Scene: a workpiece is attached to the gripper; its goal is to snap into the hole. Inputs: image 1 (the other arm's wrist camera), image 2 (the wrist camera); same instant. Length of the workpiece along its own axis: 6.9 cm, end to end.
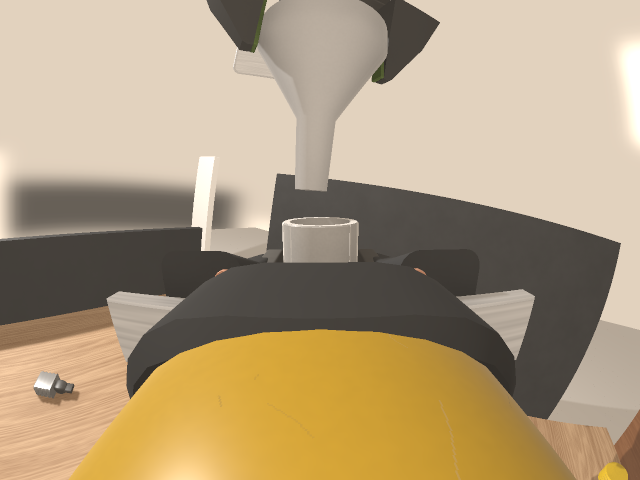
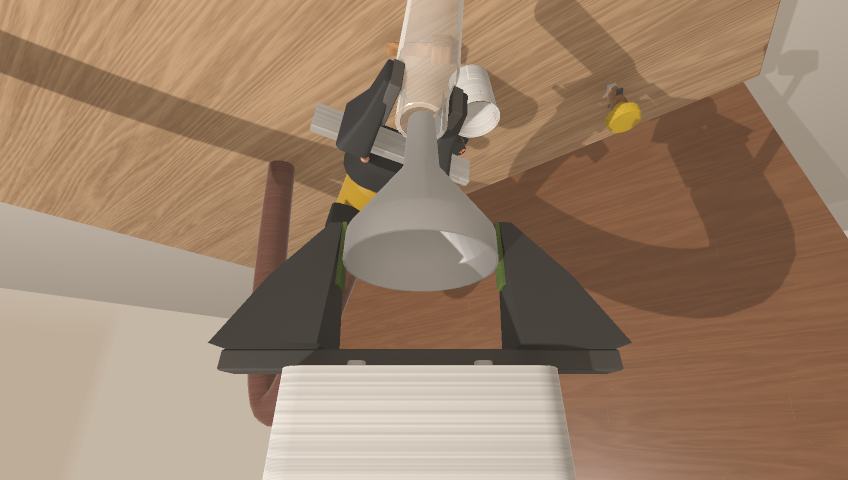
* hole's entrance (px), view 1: (320, 221)
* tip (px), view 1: (310, 190)
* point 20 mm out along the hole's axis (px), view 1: (319, 161)
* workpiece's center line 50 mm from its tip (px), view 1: (320, 68)
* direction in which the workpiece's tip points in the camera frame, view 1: [-0.07, 0.98, 0.16]
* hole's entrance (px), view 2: (421, 124)
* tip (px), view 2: (421, 121)
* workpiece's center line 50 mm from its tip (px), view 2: (421, 219)
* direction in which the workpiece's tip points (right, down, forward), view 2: [0.00, -0.89, 0.46]
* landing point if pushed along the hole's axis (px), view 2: (423, 105)
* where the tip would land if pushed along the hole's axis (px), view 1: (311, 217)
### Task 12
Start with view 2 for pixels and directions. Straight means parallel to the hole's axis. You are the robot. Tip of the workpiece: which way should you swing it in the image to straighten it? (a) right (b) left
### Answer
a
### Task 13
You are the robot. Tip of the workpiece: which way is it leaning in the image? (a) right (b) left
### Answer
b
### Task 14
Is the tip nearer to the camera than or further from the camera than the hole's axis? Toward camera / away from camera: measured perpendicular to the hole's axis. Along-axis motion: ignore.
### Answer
nearer
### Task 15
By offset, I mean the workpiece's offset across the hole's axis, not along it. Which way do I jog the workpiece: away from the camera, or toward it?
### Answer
away
